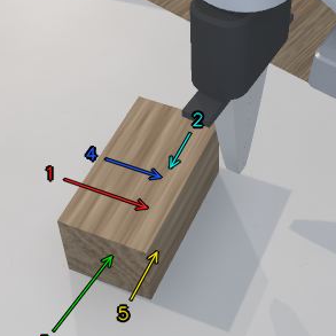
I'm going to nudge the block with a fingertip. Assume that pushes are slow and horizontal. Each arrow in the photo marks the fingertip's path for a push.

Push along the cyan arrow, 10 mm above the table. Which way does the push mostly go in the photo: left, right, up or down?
down

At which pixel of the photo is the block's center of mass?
[144, 194]

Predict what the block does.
It slides along with almost no turn.
